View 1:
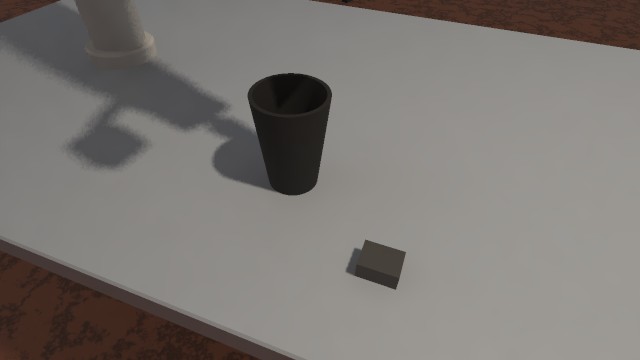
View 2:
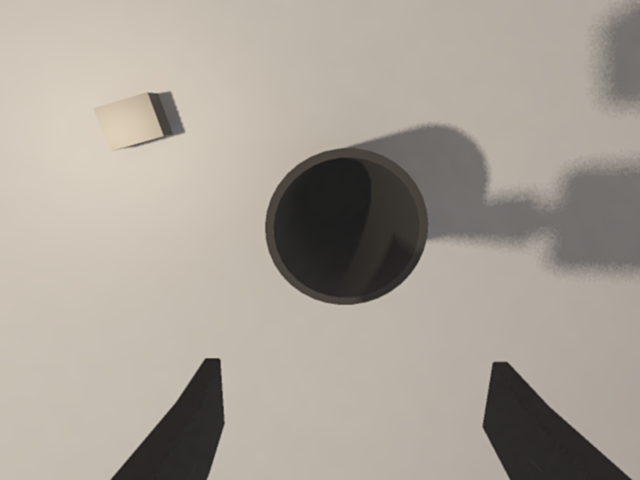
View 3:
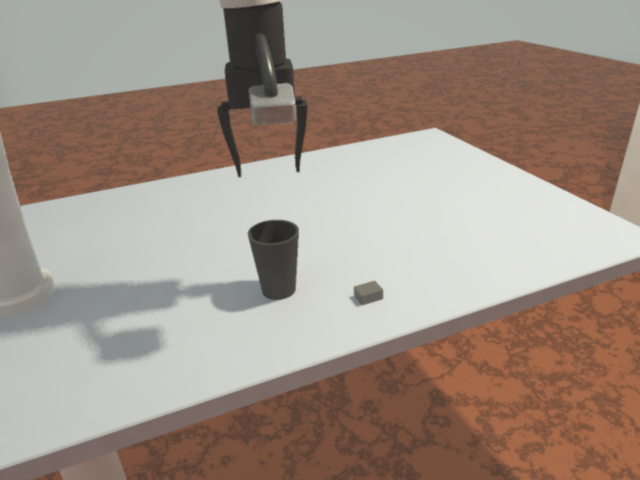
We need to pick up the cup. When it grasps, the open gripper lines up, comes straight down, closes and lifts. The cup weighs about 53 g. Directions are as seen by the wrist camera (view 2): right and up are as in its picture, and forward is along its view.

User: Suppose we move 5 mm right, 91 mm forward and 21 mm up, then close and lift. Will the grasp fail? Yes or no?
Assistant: Yes
